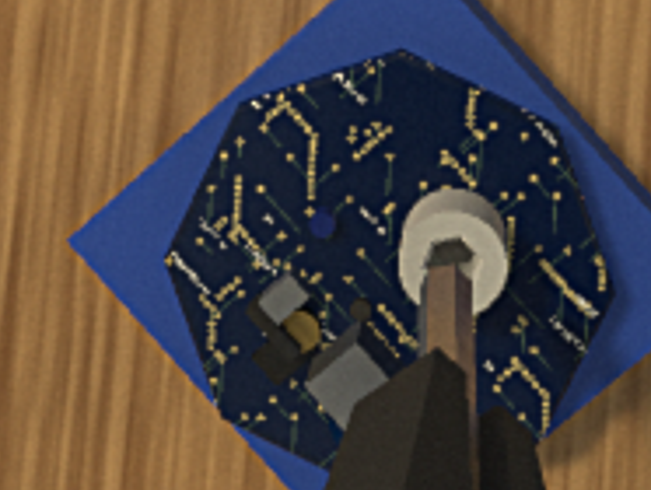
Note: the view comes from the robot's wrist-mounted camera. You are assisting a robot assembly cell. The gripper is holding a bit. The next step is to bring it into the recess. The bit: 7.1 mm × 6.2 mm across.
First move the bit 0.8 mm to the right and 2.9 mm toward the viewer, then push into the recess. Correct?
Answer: No. That move goes the wrong way. Swing the bit's tail end 3 deg to the left and 16 deg toward the viewer, pivoting on its tip. Move the bit 0.8 mm to the right and 2.9 mm away from the viewer. Then push it straight in.
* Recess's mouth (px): (452, 265)
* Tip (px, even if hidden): (445, 282)
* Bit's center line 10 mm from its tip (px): (446, 337)
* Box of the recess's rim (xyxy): [427, 240, 478, 289]
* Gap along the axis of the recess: 12.9 mm
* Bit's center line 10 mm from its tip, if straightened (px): (442, 316)
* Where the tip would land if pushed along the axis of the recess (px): (448, 244)
